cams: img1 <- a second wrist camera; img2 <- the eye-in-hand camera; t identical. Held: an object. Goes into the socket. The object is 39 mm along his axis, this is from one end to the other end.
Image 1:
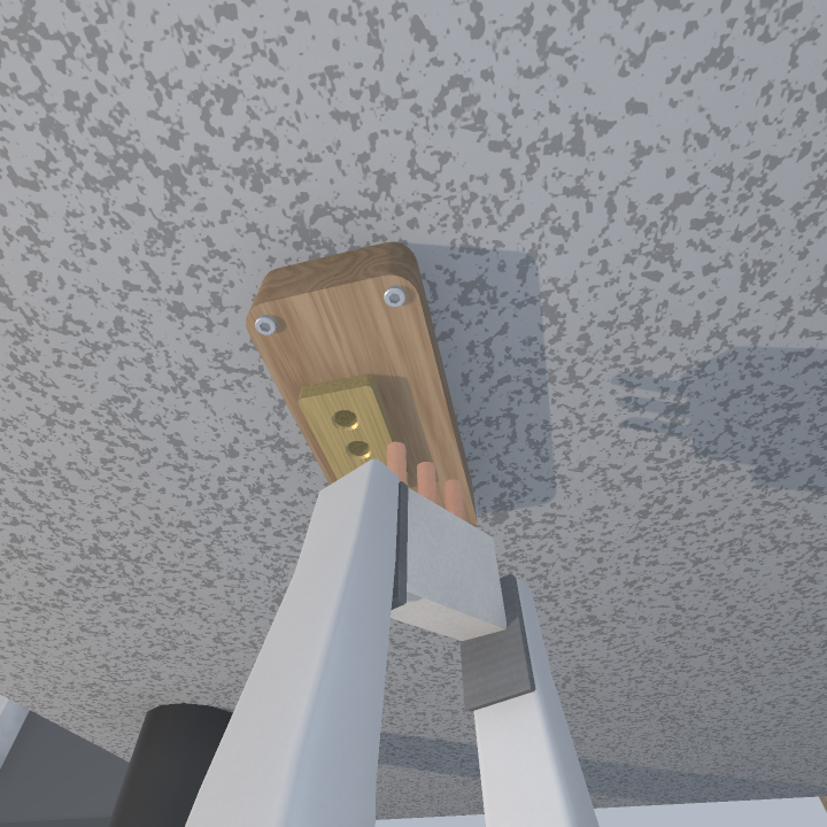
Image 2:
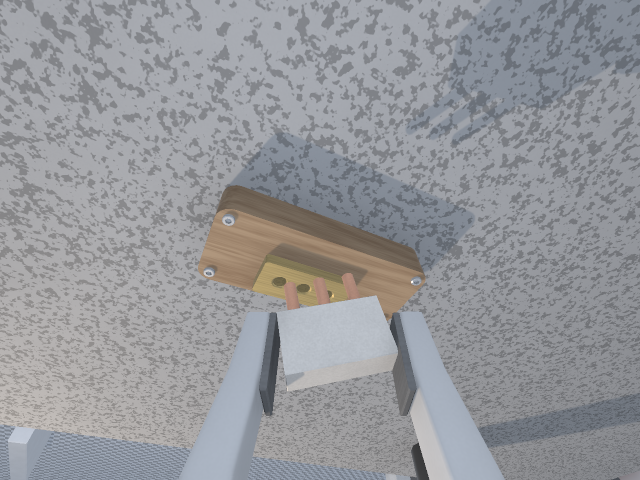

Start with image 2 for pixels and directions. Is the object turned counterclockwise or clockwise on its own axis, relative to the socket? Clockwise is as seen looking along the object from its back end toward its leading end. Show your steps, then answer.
Across its leading end, its midline runs from (284, 286) to (352, 275)
Matched to the socket, that would run from (286, 276) to (347, 285)
So it's rolled about 26° counterclockwise
=> Counterclockwise

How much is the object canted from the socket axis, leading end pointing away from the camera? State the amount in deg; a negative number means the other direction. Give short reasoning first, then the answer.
If it were straight, the object would be seen about 47° from end-on
It's seen about 52° from end-on
Its back end leans 52 - 47 = 5° away from the camera, so its leading end points toward the camera
=> -5

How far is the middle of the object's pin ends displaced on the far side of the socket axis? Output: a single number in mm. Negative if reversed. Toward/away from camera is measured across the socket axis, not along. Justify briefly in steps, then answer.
Image 2: leading end at (318, 281), socket at (303, 289)
Image 1: leading end at (425, 466), socket at (358, 450)
Let g be the gap along the axis, d the offset away from image 2's camera, and s the offset to the right in image 2
s ≈ 6.8 mm
In image 2 it looks -3.2 mm out along the axis: 0.75 g + 0.67 d - 0.02 s = -3.2
In image 1 it looks 17.8 mm across the axis (right is positive): -0.68 d + 0.74 s = 17.8
Solving: g = 12.7 mm, d = -18.8 mm
=> -18.8

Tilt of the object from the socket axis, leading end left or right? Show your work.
Leading end at (318, 281)
30 mm back along its center line: (336, 347)
If it were straight, that would be at (322, 345)
The difference has a component of 13.3 px right
At about 2.91 px/mm, that's 13.3 / 2.91 = 4.6 mm
Its back end leans asin(4.6 / 30) = 9° that way, so its leading end points left
=> Left
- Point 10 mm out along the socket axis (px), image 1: (356, 476)
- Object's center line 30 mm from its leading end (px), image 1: (434, 578)
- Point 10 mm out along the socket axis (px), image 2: (303, 306)
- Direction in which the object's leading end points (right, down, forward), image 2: [-0.20, -0.68, 0.70]
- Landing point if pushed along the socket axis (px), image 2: (317, 259)
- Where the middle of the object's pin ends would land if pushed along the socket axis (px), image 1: (424, 433)
